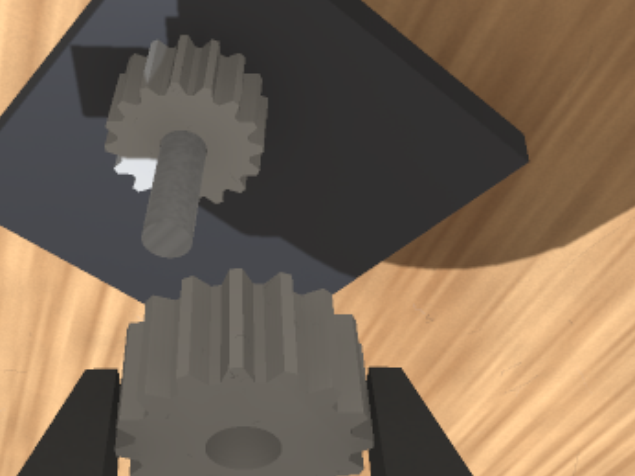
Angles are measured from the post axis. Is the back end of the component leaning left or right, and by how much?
Right, 4.3°
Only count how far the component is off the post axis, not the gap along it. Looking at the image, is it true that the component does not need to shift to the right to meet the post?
Yes
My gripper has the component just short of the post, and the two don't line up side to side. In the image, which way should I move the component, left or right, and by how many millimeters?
Left, 14 mm
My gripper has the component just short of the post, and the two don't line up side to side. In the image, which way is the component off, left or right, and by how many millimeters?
Right, 14 mm
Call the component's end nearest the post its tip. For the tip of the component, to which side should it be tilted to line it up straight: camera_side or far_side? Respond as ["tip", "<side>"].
["tip", "camera_side"]
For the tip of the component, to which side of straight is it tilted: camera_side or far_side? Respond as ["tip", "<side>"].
["tip", "far_side"]
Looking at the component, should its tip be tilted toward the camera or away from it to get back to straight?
toward
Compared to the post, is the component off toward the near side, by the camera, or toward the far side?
Toward the near side, 22 mm.
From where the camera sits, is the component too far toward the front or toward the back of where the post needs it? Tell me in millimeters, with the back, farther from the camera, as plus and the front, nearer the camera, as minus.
-22 mm
